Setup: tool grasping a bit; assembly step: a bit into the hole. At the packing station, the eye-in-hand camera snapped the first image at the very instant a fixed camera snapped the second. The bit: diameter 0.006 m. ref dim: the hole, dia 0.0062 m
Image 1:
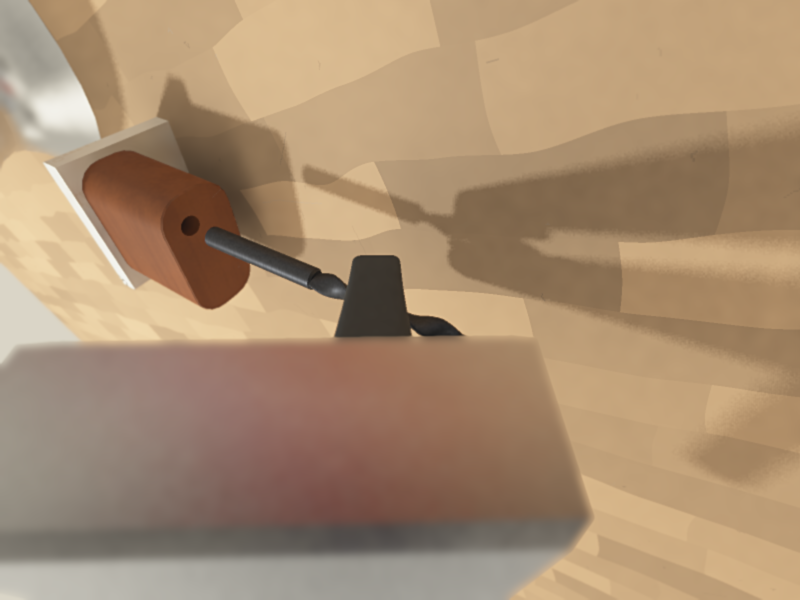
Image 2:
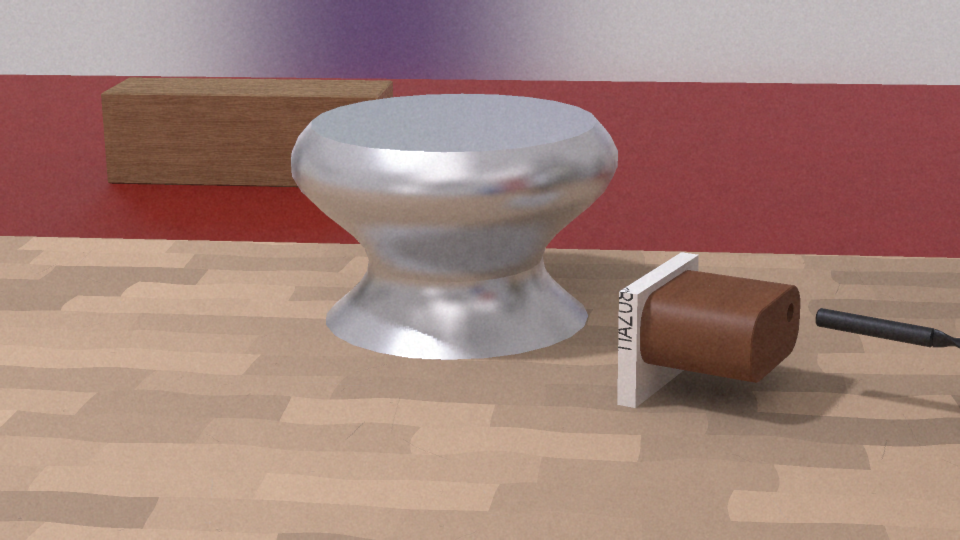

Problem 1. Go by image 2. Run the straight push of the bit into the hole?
Yes. It's lined up and straight, so guide it straight in.
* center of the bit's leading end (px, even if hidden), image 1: (212, 235)
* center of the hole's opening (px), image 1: (190, 225)
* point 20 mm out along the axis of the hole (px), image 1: (239, 249)
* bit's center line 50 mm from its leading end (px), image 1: (360, 298)
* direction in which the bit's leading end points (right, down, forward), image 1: [-0.87, -0.36, 0.33]
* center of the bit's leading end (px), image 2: (817, 316)
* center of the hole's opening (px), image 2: (790, 312)
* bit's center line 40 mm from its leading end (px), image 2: (944, 340)
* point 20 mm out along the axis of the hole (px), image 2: (851, 321)
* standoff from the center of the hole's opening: 9.1 mm
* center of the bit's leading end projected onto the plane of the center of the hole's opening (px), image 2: (790, 312)
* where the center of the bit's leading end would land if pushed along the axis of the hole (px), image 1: (190, 225)

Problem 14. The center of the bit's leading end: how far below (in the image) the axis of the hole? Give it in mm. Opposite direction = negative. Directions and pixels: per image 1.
0.0

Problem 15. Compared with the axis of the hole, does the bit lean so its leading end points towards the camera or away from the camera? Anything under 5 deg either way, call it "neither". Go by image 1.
neither
